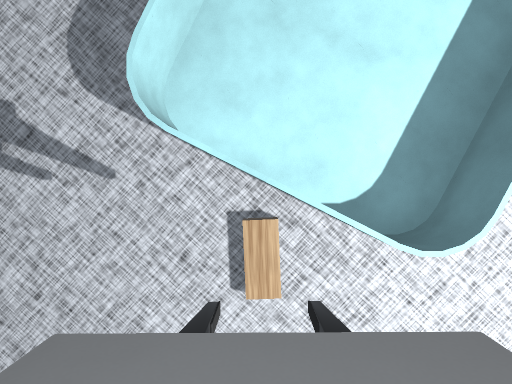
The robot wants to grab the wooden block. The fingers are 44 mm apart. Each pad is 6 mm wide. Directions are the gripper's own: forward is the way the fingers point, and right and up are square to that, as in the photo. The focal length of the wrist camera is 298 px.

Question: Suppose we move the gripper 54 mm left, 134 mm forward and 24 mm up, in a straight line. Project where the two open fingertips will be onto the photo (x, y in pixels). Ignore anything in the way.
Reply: (183, 224) and (229, 224)

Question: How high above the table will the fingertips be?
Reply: 17 mm

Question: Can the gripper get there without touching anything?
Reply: Yes
